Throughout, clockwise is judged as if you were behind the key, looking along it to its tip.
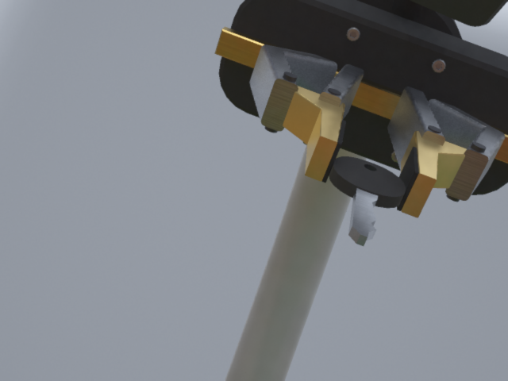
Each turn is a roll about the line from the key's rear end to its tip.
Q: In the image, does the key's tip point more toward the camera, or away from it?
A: toward
